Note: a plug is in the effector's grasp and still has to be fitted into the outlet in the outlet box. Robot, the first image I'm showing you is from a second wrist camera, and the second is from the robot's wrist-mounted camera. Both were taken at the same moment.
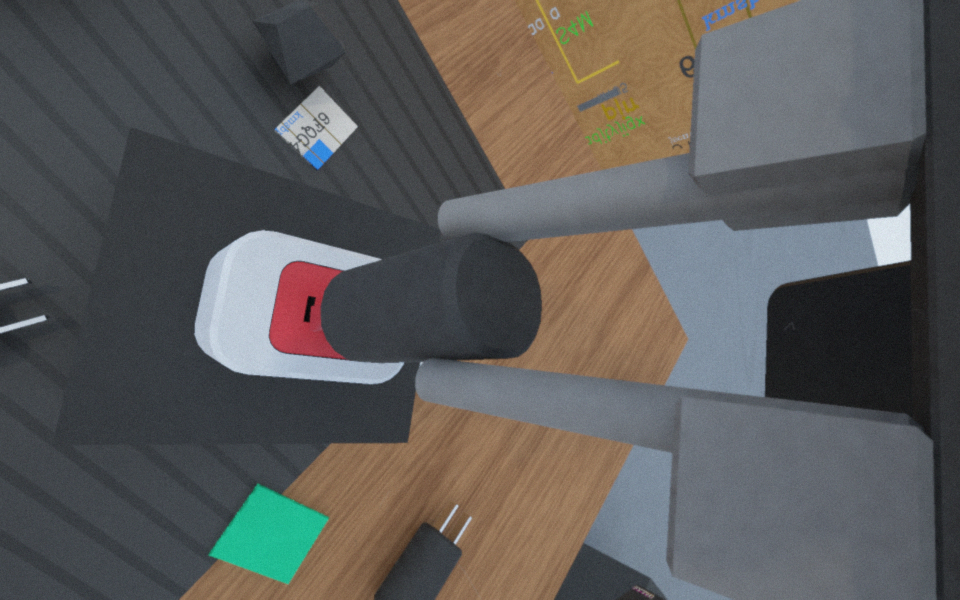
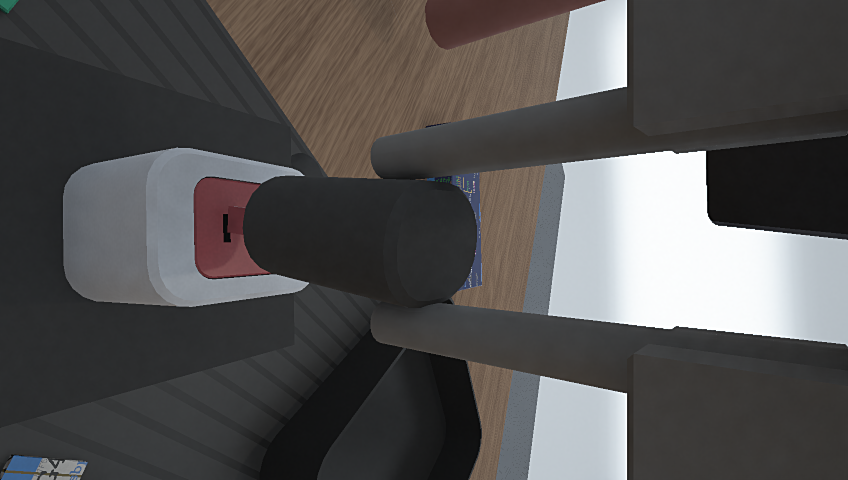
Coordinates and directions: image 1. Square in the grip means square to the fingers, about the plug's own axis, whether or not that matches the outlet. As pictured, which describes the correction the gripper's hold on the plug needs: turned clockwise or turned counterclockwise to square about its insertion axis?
It needs to be turned clockwise.
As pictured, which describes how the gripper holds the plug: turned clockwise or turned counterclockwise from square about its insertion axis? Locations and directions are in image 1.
It's held turned counterclockwise from square.
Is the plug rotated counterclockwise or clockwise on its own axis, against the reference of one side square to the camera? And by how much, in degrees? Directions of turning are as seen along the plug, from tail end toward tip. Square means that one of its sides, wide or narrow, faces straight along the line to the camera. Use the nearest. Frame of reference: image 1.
15.0 degrees clockwise
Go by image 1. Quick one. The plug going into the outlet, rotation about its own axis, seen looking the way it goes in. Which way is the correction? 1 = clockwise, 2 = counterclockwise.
1
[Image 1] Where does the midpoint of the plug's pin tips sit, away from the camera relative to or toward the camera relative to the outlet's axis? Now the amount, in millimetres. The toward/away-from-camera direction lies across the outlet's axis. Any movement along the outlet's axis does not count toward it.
0 mm
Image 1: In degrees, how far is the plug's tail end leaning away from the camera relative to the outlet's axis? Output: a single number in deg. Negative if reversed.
10.3
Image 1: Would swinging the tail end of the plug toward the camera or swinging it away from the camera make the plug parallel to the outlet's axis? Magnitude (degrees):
10.3 degrees toward
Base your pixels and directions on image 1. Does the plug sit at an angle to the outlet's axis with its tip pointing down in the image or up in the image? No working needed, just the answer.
Down
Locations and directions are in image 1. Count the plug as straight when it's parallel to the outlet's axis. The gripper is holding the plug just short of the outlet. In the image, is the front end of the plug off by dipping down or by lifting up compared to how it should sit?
down
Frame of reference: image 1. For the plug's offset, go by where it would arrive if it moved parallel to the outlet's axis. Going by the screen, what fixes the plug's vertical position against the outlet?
Bring it higher
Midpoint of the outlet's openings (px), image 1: (333, 313)
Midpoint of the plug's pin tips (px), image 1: (334, 322)
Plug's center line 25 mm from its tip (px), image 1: (391, 313)
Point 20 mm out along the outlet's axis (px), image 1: (362, 314)
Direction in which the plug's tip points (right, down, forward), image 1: [-0.74, 0.11, 0.66]
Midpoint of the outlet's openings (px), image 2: (247, 228)
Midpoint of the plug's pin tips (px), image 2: (253, 219)
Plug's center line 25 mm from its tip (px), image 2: (318, 228)
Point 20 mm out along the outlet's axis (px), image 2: (308, 225)
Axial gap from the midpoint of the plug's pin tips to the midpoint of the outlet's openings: 2 mm
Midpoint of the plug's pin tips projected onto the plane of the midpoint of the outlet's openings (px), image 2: (247, 219)
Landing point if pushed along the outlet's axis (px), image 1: (331, 321)
